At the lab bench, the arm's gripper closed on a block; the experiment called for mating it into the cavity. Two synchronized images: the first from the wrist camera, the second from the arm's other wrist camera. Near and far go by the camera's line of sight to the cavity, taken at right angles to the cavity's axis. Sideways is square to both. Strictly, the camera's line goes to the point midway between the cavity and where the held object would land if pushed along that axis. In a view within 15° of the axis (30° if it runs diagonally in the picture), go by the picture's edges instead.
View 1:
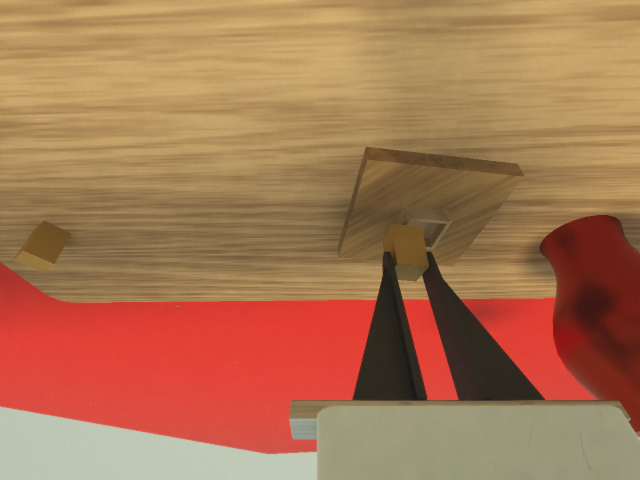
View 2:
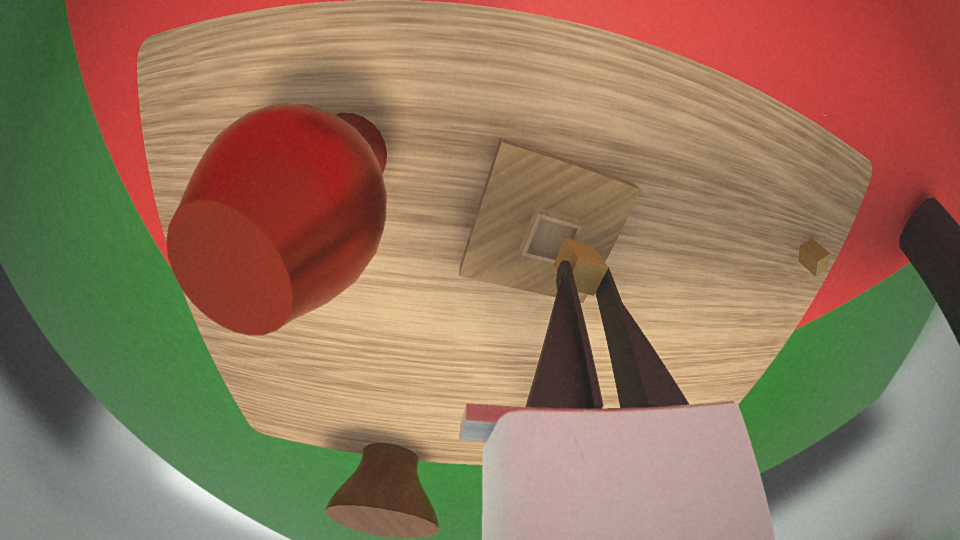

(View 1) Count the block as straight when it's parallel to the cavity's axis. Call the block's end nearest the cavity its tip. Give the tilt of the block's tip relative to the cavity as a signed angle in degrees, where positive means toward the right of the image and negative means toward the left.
+2.2°

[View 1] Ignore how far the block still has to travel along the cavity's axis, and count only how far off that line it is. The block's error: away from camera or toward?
Toward the camera.

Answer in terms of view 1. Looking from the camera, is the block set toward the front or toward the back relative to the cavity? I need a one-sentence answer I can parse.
It is set toward the front.

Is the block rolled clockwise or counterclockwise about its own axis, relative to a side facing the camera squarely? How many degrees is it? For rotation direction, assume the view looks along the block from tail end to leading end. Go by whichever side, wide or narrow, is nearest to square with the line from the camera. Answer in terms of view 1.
Clockwise, 24.4°

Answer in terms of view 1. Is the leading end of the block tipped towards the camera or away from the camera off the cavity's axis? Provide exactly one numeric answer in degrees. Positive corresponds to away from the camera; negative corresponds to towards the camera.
-4.2

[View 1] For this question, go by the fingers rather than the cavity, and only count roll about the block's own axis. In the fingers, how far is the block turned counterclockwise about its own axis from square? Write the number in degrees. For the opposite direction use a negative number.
-8.1

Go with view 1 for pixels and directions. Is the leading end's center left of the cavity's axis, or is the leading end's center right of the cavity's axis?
Left

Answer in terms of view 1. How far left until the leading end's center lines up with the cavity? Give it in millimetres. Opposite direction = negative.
-8.9
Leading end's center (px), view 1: (401, 234)
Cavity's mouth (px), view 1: (420, 234)
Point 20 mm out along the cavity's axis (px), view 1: (428, 267)
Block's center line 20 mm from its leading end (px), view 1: (406, 269)
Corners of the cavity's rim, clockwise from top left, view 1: (409, 220), (446, 223), (431, 247), (396, 244)
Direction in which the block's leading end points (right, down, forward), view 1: [0.02, -0.85, 0.53]
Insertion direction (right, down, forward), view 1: [0.01, -0.80, 0.60]
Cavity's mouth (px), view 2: (552, 241)
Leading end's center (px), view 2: (573, 255)
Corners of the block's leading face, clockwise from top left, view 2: (565, 237), (592, 245), (580, 271), (553, 264)
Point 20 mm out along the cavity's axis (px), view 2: (560, 264)
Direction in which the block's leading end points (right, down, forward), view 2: [-0.06, -0.47, 0.88]
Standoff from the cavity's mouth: 3.2 mm
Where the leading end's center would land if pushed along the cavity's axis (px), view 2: (571, 251)
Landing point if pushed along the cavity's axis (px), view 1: (400, 229)
